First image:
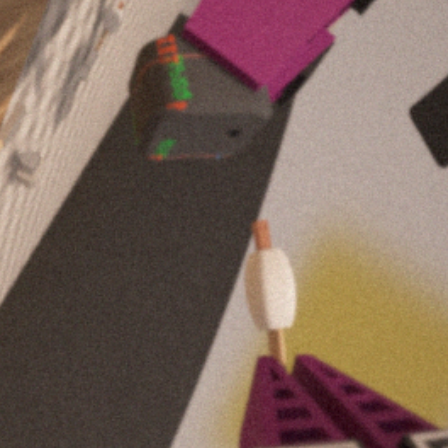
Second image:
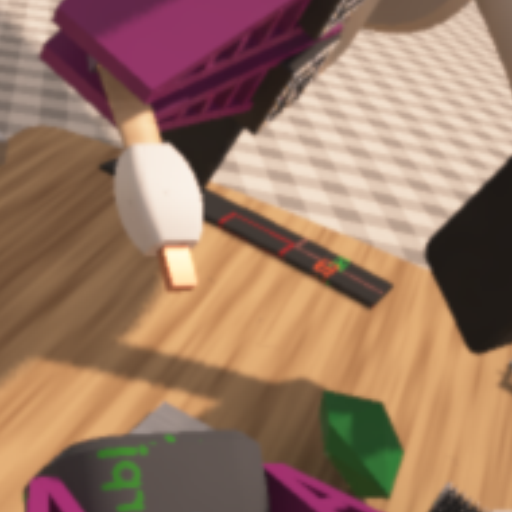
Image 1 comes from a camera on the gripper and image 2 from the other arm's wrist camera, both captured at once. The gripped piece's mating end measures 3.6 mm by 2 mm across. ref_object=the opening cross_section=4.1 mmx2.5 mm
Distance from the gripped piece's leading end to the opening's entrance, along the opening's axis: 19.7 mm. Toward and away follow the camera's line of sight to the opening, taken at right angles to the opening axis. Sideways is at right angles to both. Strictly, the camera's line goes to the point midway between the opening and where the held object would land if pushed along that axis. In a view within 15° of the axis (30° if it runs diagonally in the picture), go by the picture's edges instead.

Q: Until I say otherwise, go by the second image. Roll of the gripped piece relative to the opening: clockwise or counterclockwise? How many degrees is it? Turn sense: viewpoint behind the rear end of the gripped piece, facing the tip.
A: Hard to tell from this view: somewhere between 16 degrees clockwise and 16 degrees counterclockwise. A closer look or another angle would help.
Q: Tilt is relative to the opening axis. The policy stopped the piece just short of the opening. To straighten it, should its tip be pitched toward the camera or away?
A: Its tip should be pitched toward the camera.
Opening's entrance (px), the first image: (232, 134)
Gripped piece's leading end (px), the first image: (259, 221)
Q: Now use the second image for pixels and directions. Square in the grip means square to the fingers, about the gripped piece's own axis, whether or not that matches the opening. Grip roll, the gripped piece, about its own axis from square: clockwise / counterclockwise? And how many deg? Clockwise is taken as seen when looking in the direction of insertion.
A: Can't tell exactly from this view: somewhere between 8 degrees clockwise and 24 degrees counterclockwise. A closer look or another angle would help.
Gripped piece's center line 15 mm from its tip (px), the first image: (271, 304)
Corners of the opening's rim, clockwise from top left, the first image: (230, 130), (241, 130), (235, 138), (223, 138)
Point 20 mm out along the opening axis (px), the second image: (140, 286)
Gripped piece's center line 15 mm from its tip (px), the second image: (153, 182)
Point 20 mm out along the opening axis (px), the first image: (249, 231)
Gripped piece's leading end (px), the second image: (182, 288)
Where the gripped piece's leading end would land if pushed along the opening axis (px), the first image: (241, 122)
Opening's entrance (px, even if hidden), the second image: (166, 444)
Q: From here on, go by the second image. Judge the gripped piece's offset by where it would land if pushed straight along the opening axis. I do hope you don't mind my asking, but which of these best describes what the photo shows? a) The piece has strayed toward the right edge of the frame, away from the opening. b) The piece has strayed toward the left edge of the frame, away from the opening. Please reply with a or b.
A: a
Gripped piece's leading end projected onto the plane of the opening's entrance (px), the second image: (208, 442)
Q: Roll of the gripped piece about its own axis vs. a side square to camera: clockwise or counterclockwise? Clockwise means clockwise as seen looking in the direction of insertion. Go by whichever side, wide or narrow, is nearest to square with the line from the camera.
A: Counterclockwise
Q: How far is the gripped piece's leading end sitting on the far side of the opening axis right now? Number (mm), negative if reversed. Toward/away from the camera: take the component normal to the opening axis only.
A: +2.7
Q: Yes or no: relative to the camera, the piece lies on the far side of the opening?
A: Yes
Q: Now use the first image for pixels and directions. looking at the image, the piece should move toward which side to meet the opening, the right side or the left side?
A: the left side
